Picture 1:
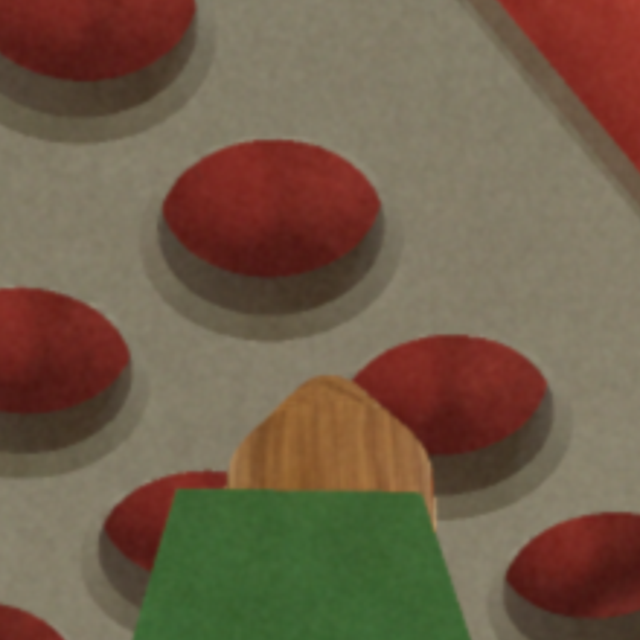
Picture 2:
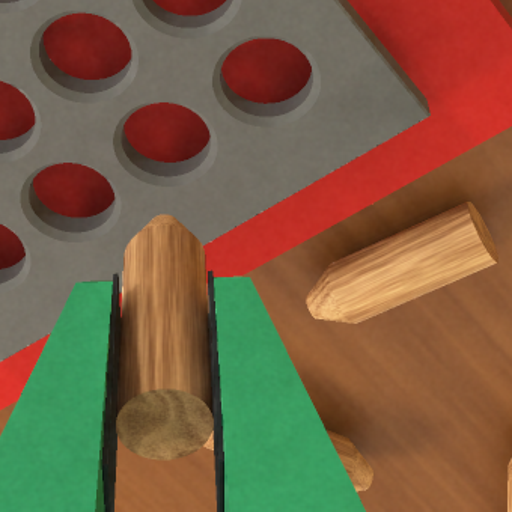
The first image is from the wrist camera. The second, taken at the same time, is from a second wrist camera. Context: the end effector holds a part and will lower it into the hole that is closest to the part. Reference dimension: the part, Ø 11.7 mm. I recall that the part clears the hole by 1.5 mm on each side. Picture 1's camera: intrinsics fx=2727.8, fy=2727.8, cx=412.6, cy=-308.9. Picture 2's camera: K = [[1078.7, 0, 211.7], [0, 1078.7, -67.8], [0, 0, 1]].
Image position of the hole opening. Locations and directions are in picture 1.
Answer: x=271, y=241
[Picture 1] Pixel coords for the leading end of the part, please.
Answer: x=328, y=405
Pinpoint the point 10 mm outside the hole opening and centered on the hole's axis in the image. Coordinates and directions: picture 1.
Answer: x=273, y=349
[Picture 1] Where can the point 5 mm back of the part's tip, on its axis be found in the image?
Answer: x=329, y=461
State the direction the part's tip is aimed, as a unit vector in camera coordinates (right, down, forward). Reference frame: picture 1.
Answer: [-0.04, -0.41, 0.91]
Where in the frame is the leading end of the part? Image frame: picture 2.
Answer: x=164, y=226
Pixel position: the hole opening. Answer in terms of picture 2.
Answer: x=165, y=144
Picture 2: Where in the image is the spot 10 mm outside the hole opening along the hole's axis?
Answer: x=159, y=183
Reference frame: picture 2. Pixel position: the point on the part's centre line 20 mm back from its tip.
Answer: x=164, y=325
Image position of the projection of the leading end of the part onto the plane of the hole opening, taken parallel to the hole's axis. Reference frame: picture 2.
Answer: x=172, y=160
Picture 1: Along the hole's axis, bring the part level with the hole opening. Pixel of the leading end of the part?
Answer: x=321, y=227
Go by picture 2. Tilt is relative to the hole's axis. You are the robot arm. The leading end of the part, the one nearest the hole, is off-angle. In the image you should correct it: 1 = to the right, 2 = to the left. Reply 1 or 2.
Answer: 1
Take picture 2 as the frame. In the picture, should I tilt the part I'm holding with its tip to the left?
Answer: No
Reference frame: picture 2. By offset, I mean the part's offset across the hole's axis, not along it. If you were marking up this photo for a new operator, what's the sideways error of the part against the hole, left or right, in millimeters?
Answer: Right, 1.5 mm
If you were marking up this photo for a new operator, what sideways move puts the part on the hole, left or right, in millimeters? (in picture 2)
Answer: Left, 1.5 mm
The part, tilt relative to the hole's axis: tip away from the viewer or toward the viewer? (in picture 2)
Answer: away
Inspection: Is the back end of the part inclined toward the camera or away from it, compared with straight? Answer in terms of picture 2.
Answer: The back end is inclined 2° toward the camera.
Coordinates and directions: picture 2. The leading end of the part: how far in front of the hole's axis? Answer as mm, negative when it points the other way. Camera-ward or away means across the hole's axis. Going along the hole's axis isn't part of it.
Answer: -3.0
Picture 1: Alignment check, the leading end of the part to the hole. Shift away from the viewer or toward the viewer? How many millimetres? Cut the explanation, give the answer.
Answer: away, 1.0 mm
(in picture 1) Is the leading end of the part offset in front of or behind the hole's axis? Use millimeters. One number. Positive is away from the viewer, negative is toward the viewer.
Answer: -1.0
